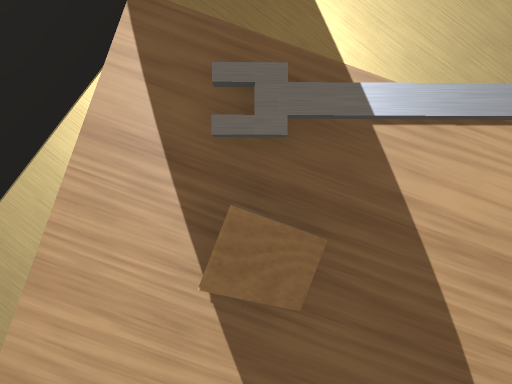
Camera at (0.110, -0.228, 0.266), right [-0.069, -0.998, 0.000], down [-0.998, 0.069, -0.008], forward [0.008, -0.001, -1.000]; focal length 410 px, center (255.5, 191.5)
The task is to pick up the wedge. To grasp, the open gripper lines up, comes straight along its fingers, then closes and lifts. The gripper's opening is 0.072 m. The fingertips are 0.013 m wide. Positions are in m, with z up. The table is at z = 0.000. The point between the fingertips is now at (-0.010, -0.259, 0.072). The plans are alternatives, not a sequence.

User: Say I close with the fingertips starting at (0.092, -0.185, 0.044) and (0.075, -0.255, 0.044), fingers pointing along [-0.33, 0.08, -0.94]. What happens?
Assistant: It slips out of the fingers as they lift.

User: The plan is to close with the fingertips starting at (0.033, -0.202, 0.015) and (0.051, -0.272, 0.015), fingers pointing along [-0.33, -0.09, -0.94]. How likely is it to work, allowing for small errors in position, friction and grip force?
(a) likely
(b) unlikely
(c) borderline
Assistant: b

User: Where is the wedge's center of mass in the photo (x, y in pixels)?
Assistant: (253, 254)
